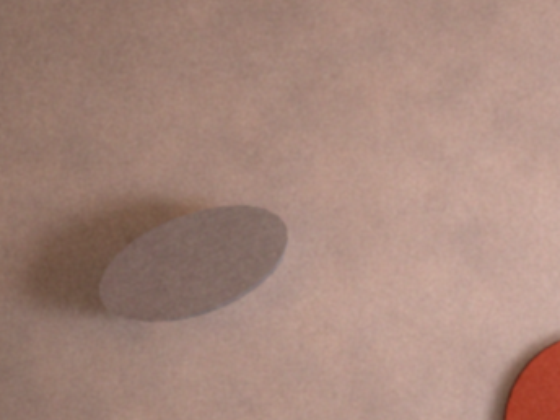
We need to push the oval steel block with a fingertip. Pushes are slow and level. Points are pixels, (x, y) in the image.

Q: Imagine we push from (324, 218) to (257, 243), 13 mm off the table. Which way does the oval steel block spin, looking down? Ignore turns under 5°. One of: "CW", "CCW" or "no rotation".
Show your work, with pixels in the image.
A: In the image, it goes mostly left.
The center of mass is at (197, 265).
The push's line passes through the center of mass.
Pushing left, through the center of mass, slides it with almost no turn.
Answer: no rotation
